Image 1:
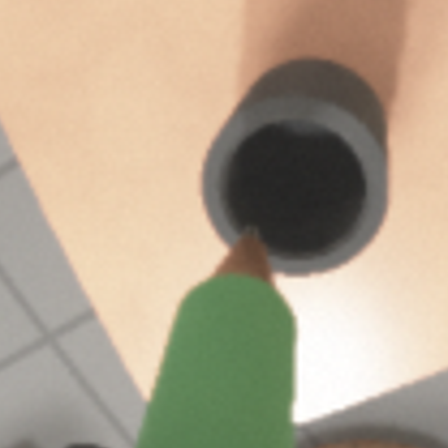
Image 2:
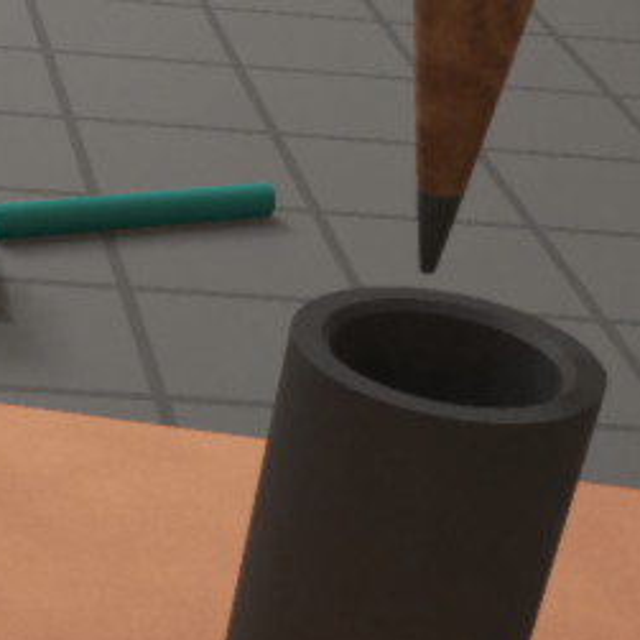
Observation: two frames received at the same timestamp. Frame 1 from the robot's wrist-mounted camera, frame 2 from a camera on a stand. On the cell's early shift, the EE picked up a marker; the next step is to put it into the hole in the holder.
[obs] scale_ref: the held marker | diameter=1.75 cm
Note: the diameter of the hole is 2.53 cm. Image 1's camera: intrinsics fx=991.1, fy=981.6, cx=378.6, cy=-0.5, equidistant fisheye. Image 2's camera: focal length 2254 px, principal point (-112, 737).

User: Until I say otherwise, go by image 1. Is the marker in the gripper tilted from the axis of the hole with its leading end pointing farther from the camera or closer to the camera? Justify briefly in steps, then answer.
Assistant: Leading end at (252, 229)
50 mm back along its center line: (228, 371)
If it were straight, that would be at (206, 352)
The difference has a component of 11.9 px farther from the camera
At about 6.73 px/mm, that's 11.9 / 6.73 = 1.8 mm
Its tail end leans asin(1.8 / 50) = 2° that way, so its leading end points closer to the camera
Answer: closer
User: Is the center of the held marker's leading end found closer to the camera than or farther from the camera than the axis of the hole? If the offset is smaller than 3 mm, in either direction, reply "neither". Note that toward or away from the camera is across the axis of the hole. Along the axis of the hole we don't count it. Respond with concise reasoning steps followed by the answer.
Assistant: Image 1: leading end at (252, 229), hole at (294, 189)
Image 2: leading end at (427, 270), hole at (447, 351)
Let g be the gap along the axis, d the offset away from image 1's camera, and s the offset to the right in image 1
s ≈ -4.7 mm
In image 1 it looks 8.9 mm out along the axis: 0.29 g + 0.96 d + 0.04 s = 8.9
In image 2 it looks 8.0 mm out along the axis: 0.92 g + 0.2 d - 0.33 s = 8.0
Solving: g = 5.3 mm, d = 7.9 mm
Answer: farther
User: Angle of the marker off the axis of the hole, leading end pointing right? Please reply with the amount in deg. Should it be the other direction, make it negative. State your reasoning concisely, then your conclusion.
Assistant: Leading end at (252, 229)
50 mm back along its center line: (228, 371)
If it were straight, that would be at (206, 352)
The difference has a component of 27.2 px right
At about 7.89 px/mm, that's 27.2 / 7.89 = 3.4 mm
Its tail end leans asin(3.4 / 50) = 4° that way, so its leading end points left
Answer: -4
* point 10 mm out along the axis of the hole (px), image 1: (290, 205)
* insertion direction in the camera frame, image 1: [0.00, -0.09, 1.00]
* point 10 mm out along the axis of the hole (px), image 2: (470, 263)
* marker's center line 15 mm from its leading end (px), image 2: (449, 138)
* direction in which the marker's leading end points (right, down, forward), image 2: [-0.02, 0.81, 0.58]
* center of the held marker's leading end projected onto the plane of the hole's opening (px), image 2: (416, 314)
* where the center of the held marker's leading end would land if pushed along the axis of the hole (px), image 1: (256, 220)
